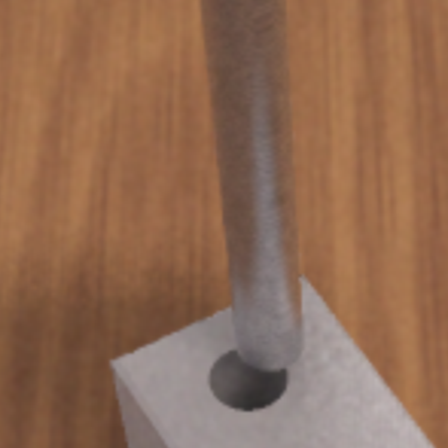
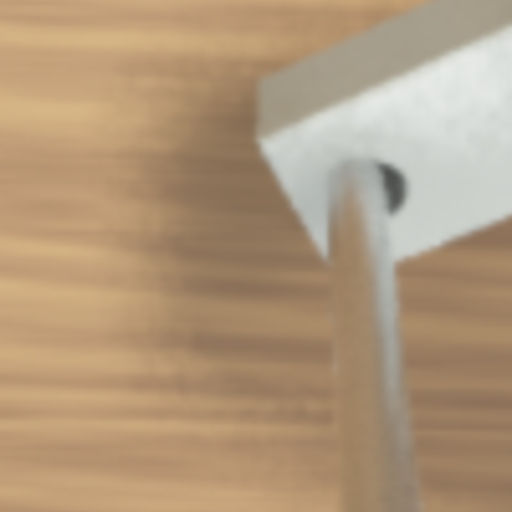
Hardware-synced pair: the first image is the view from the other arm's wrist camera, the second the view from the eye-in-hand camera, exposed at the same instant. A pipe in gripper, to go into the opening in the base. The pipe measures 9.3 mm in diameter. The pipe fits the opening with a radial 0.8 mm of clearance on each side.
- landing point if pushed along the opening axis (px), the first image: (271, 357)
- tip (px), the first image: (270, 343)
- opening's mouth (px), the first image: (248, 378)
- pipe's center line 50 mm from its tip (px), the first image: (246, 50)
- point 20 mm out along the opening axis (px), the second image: (381, 261)
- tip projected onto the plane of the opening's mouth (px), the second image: (353, 174)
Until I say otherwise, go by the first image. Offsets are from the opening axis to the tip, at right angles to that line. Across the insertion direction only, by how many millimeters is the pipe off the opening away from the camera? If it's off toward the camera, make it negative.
+3 mm
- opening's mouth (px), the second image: (374, 191)
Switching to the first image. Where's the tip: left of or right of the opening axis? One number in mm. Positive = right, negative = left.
3
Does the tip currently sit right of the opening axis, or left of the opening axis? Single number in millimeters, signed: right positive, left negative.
3
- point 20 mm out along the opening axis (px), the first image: (238, 279)
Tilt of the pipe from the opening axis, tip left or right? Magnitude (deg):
0°
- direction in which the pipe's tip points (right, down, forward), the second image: [0.02, -0.62, 0.79]
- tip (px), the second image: (354, 183)
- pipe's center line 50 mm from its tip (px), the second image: (370, 385)
